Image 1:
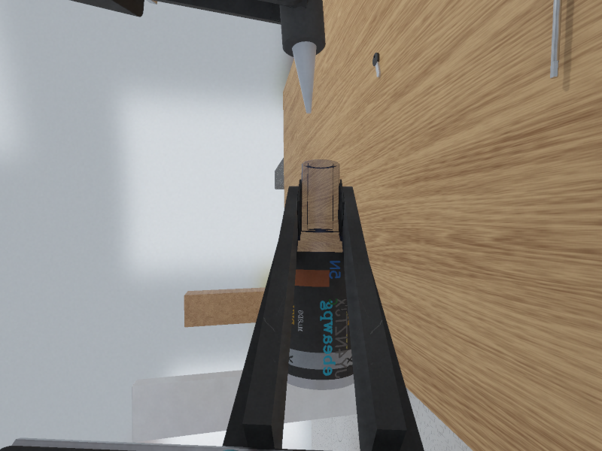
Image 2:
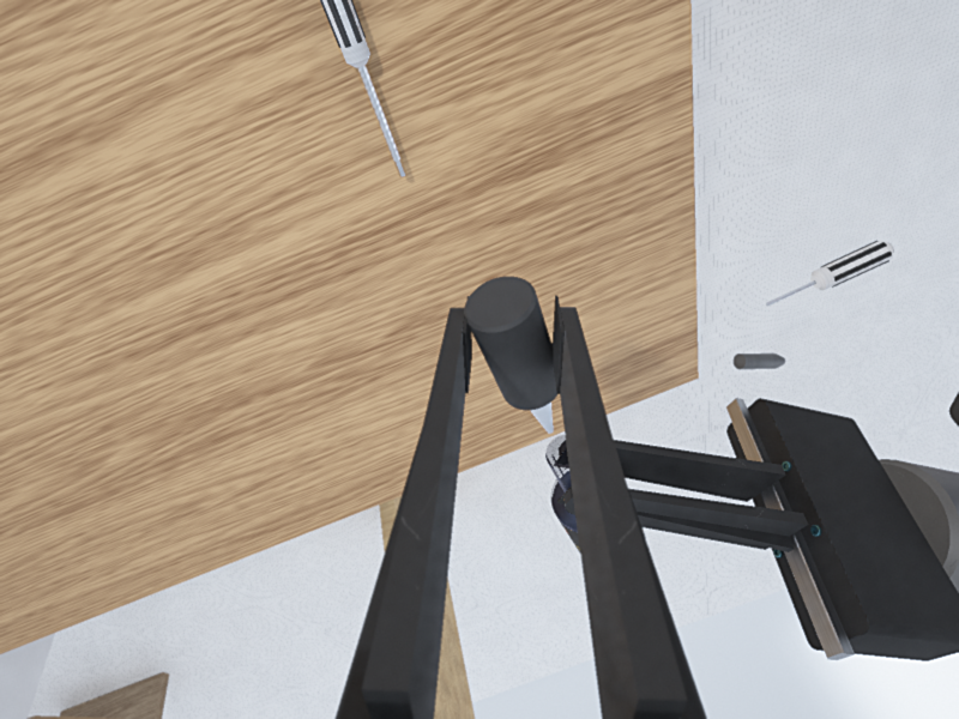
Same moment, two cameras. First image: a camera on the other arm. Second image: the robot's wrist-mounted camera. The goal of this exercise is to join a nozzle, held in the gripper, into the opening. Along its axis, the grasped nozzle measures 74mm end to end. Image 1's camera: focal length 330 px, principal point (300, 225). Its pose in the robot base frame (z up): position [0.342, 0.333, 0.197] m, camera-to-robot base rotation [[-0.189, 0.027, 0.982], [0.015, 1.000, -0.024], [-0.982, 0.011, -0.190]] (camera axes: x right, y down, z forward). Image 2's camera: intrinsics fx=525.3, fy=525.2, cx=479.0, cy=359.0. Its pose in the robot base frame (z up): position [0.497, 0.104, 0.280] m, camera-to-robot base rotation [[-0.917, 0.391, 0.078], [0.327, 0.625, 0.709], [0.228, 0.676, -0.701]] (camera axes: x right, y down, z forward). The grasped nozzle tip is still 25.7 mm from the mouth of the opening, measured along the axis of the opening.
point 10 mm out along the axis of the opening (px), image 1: (320, 144)
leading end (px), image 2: (550, 430)
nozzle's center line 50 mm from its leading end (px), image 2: (519, 353)
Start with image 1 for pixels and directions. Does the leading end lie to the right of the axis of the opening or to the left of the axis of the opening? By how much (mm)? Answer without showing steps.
left, 6.0 mm
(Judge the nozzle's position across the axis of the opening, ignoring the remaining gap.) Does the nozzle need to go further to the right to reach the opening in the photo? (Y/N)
Y
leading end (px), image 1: (308, 112)
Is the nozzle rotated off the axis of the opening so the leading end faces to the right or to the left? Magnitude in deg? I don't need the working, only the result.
right, 5 degrees
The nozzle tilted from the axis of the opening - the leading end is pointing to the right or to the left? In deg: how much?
right, 5 degrees
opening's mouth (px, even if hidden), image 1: (320, 164)
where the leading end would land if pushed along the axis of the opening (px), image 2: (567, 463)
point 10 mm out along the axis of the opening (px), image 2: (559, 439)
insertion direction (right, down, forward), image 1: [-0.01, 1.00, -0.07]
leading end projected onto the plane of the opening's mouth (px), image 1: (308, 164)
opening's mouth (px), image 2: (565, 451)
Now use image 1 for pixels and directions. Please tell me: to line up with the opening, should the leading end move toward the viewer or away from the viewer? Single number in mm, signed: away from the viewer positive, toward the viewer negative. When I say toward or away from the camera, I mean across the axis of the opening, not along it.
0.0
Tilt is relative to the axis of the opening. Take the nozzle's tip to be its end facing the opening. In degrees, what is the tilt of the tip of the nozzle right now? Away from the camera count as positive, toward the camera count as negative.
+5°
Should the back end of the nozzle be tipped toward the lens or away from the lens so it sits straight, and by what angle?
Away from the lens, 5°
